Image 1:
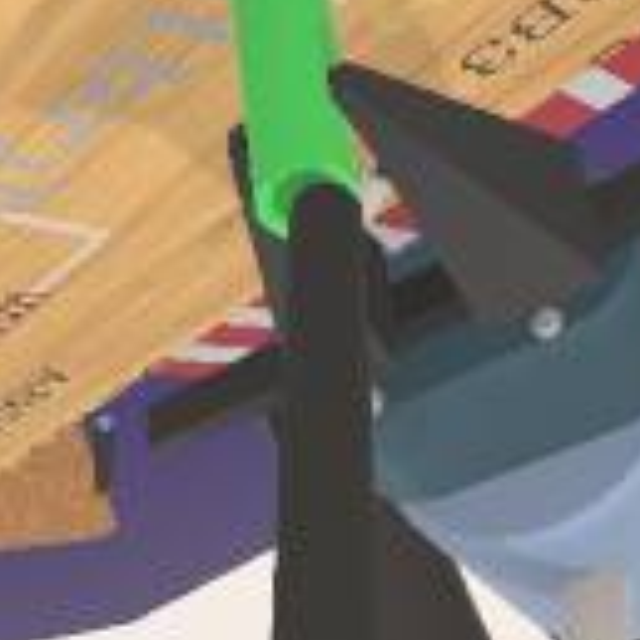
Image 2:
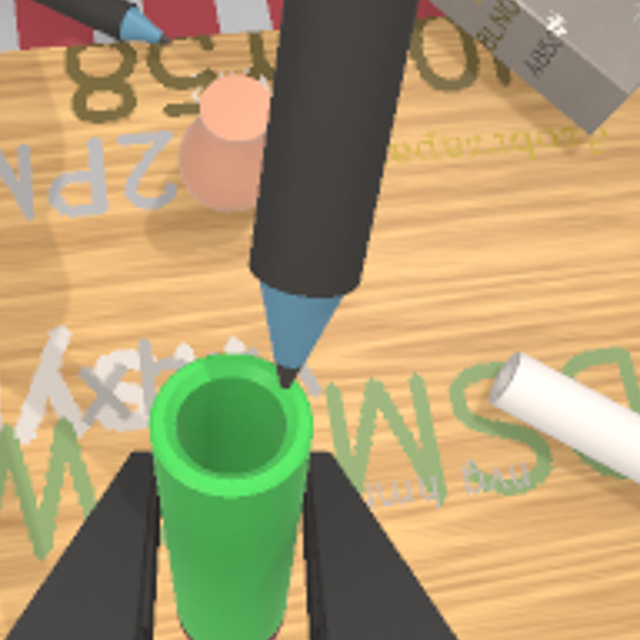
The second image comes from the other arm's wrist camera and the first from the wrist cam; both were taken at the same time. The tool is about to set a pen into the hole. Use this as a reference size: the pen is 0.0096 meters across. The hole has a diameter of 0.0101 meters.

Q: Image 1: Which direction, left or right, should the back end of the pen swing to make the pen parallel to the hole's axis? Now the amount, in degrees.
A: Right, 3.9°

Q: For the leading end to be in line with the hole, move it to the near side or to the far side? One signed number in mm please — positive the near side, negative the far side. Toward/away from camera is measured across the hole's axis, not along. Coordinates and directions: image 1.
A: -5

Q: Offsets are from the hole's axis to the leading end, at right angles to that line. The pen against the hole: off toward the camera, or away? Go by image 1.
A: toward the camera

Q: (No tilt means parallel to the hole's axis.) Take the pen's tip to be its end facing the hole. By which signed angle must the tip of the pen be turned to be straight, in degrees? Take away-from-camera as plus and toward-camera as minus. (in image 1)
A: -22.6°

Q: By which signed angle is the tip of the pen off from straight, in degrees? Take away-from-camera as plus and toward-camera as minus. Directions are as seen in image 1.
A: +22.6°

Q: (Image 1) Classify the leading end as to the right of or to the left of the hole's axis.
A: Right

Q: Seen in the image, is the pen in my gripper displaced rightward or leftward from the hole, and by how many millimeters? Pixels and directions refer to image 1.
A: Rightward, 3 mm
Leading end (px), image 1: (326, 175)
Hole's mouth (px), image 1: (307, 204)
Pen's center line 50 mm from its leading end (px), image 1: (326, 384)
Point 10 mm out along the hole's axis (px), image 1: (315, 261)
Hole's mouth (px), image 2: (231, 418)
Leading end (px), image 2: (284, 386)
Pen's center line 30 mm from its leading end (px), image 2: (341, 53)
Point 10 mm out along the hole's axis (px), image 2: (231, 352)
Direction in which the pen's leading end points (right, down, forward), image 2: [-0.11, 0.87, 0.47]
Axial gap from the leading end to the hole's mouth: 0 mm
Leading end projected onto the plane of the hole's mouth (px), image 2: (284, 387)
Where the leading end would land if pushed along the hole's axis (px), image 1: (325, 174)
